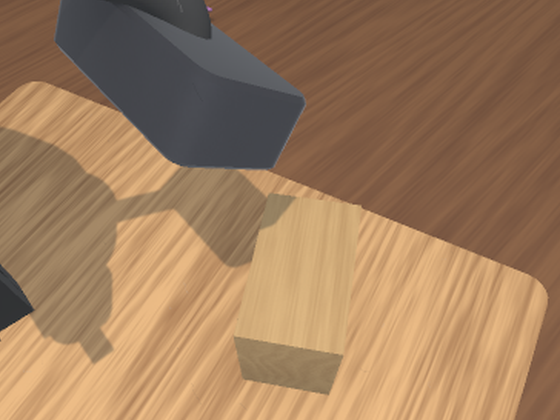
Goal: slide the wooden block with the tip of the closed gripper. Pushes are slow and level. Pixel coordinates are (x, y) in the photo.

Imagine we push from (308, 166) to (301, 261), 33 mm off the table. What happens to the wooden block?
It slides along with almost no turn.
